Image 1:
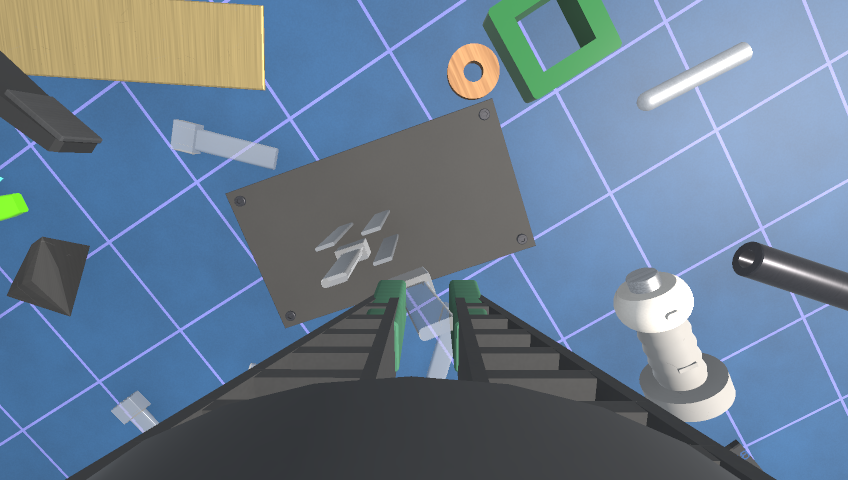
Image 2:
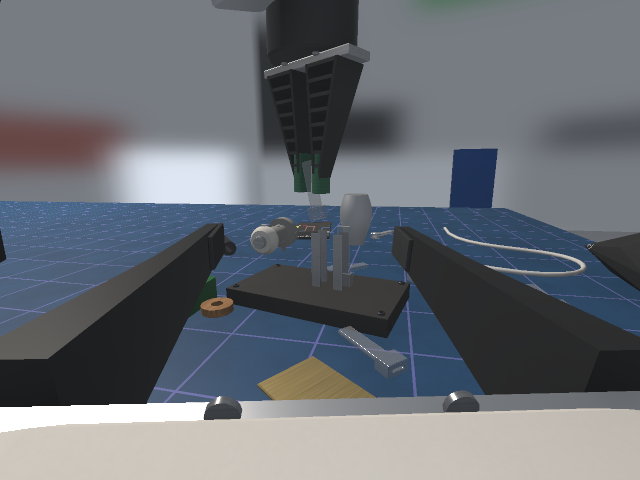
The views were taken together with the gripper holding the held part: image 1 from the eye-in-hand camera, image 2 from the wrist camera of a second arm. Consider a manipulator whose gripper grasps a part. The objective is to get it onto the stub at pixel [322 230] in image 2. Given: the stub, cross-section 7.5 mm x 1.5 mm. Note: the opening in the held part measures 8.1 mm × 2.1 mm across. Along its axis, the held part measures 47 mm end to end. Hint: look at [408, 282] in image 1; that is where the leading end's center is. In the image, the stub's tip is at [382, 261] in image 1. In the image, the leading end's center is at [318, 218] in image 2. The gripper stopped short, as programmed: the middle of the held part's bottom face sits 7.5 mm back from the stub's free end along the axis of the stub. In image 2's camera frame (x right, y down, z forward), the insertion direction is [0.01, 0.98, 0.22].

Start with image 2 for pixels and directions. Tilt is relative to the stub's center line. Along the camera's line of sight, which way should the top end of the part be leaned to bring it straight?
Toward the camera
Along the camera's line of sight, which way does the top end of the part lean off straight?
Away from the camera
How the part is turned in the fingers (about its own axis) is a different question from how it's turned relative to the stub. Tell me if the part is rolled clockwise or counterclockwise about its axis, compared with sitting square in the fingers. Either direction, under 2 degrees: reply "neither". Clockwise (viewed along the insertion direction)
Counterclockwise
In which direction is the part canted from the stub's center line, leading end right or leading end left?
Right
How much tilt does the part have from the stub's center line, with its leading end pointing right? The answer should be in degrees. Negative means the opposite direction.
10
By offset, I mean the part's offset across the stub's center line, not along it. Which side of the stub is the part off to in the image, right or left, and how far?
Left, 2.9 mm
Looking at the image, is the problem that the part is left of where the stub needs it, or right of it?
It's left of it.
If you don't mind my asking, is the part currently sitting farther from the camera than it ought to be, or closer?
farther
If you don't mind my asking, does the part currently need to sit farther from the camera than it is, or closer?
closer
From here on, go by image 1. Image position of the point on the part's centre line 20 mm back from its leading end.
[418, 298]
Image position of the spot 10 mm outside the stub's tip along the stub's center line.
[379, 268]
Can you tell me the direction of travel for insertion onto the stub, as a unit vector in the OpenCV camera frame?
[0.00, -0.21, 0.98]
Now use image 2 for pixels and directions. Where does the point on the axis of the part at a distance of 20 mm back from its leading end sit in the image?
[314, 194]
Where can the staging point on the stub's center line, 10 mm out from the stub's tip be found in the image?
[322, 217]
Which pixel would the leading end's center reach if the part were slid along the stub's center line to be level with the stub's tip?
[318, 227]
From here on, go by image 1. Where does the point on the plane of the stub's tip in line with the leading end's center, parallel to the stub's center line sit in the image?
[409, 276]
